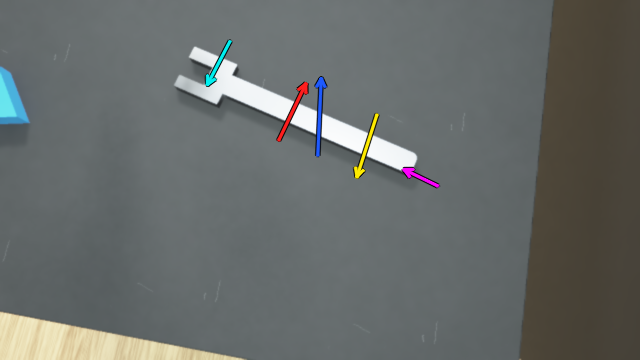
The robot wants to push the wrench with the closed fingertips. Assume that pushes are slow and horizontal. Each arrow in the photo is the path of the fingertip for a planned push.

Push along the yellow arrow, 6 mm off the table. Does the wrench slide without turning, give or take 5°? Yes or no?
No
